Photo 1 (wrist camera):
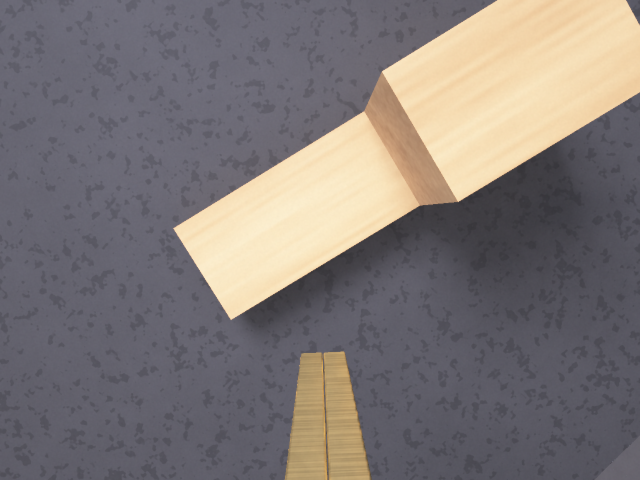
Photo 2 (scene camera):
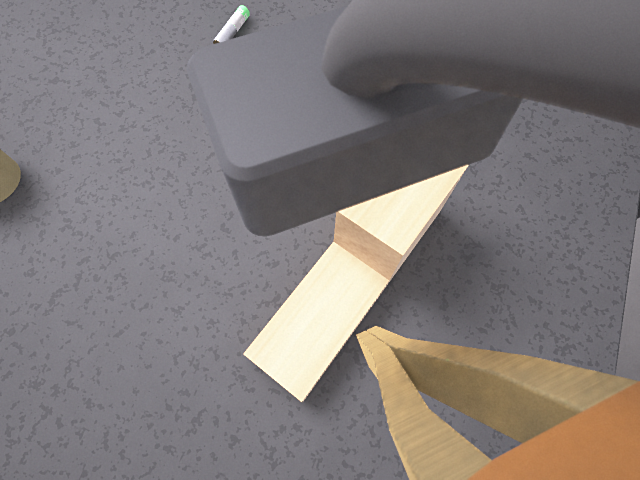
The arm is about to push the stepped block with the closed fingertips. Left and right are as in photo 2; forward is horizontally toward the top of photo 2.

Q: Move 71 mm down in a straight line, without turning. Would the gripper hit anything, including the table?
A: No.
